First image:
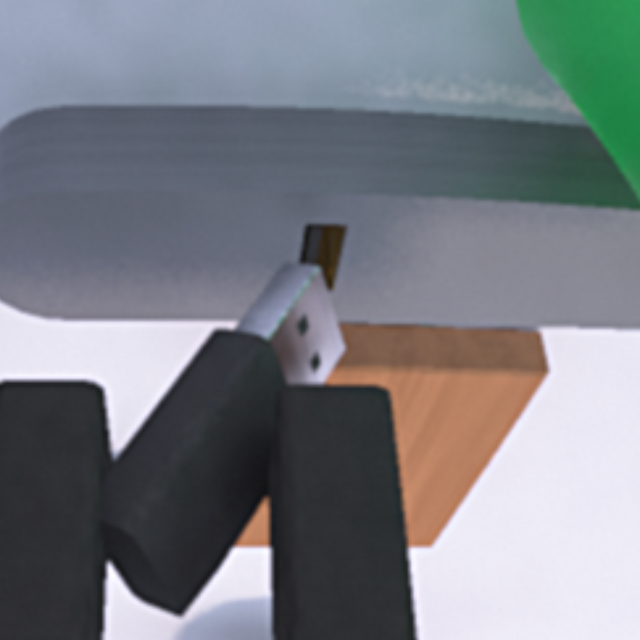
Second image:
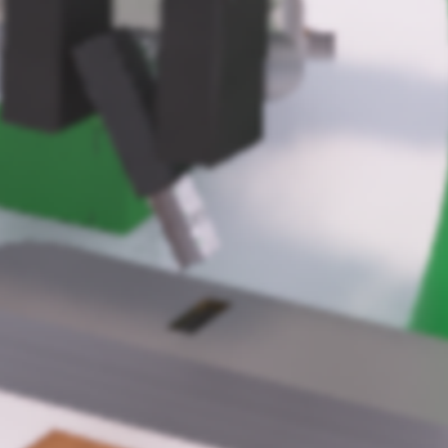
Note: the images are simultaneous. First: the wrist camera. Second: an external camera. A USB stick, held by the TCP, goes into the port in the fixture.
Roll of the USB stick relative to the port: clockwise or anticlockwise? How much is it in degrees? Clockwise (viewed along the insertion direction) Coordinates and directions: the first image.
Anticlockwise, 24 degrees

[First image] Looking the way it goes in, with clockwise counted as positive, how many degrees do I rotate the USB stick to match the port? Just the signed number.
+24

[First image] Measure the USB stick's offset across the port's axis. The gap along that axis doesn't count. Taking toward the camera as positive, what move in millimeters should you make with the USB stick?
-2.3 mm

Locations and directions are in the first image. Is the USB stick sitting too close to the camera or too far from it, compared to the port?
Too close

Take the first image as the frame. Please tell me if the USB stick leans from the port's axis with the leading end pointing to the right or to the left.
Right

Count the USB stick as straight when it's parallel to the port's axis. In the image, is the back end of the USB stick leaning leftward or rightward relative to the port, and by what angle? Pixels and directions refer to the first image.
Leftward, 30°

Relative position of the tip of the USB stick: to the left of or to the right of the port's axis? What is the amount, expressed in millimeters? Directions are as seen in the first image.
Left, 0.9 mm

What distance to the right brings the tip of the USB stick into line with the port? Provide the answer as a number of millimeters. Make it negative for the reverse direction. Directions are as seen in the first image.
0.9

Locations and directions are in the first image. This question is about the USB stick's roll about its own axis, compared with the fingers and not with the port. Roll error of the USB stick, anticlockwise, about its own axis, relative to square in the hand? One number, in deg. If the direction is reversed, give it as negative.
23

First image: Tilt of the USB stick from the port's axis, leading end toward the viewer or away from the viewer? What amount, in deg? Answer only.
Away, 10 degrees

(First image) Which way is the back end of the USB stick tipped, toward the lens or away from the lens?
Toward the lens
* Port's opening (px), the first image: [320, 258]
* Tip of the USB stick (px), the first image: [316, 305]
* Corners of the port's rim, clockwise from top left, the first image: [305, 223], [348, 224], [333, 290], [294, 290]
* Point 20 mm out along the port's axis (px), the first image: [333, 410]
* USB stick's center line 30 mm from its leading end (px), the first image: [167, 518]
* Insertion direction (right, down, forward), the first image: [-0.02, -0.88, 0.48]
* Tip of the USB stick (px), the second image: [200, 258]
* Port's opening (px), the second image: [199, 315]
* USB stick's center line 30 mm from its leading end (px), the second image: [116, 73]
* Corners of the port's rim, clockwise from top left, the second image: [164, 328], [206, 296], [234, 303], [192, 335]
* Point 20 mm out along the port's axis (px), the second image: [202, 191]
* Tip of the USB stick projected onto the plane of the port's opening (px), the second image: [199, 308]
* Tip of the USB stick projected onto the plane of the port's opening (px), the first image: [310, 247]

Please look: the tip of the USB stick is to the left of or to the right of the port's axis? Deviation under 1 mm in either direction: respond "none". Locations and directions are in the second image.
none
